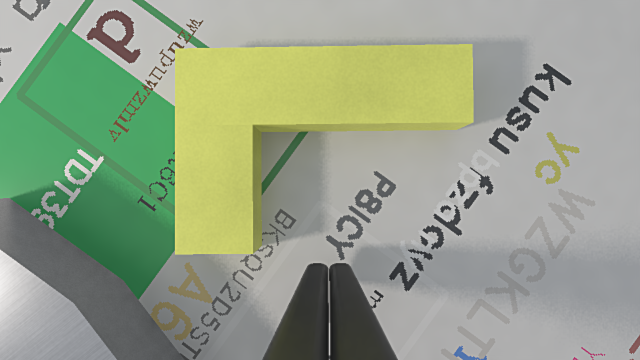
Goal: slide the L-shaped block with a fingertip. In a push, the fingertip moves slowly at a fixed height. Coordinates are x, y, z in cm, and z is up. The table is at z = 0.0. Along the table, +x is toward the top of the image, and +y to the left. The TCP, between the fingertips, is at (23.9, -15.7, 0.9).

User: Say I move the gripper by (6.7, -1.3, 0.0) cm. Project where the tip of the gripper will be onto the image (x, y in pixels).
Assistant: (374, 39)

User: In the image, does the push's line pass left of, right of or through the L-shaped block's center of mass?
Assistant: Right of it

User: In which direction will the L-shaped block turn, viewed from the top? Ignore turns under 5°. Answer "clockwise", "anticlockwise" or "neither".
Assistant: anticlockwise

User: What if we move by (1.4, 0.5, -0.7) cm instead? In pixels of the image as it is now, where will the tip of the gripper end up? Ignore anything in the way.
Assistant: (312, 223)

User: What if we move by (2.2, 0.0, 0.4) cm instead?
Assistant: (328, 197)
